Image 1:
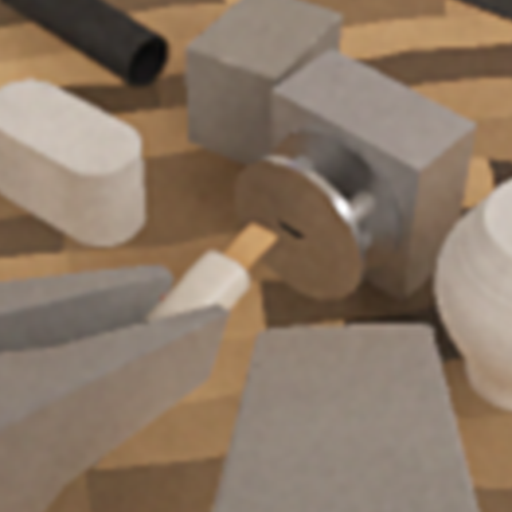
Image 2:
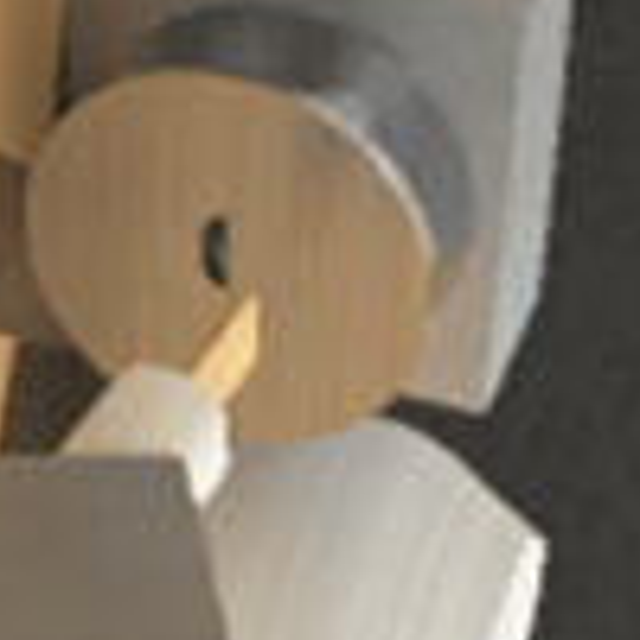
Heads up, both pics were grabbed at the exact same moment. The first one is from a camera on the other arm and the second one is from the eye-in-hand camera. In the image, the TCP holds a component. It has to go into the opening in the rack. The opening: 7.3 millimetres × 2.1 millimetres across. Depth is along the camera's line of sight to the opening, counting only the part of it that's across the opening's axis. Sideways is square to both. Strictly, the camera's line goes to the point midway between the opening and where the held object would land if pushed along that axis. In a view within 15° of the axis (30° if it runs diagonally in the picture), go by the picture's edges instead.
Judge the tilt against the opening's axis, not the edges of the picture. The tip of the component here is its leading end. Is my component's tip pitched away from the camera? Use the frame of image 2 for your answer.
No.
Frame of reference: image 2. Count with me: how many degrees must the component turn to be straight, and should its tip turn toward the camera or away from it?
6.1 degrees, away from the camera.
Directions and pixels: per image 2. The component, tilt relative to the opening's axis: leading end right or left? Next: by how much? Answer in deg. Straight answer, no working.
Right, 2.6 deg
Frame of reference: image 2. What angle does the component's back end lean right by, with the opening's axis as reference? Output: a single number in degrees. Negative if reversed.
-2.6
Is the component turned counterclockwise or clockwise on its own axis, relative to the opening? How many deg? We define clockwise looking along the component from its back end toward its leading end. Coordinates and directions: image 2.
0.0 deg
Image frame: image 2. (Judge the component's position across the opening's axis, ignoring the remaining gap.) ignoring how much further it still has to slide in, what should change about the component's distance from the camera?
make it farther
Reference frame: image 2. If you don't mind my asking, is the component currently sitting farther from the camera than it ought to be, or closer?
closer
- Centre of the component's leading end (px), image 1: (265, 231)
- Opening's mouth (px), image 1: (291, 230)
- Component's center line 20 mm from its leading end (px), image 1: (206, 293)
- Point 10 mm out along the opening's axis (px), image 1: (260, 255)
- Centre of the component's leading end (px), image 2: (248, 323)
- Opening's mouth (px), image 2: (215, 250)
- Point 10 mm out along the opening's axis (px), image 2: (169, 316)
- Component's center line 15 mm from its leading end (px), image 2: (158, 442)
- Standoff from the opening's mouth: 8.6 mm
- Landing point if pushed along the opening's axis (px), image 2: (285, 266)
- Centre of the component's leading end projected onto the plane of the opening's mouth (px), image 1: (291, 210)
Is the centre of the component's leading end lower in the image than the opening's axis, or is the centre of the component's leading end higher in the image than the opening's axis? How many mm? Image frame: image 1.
Higher, 3.2 mm
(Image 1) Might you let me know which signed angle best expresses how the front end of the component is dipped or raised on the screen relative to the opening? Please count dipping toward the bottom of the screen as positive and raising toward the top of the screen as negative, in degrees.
-6.4°
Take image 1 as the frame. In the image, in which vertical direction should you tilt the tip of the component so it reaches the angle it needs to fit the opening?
Down
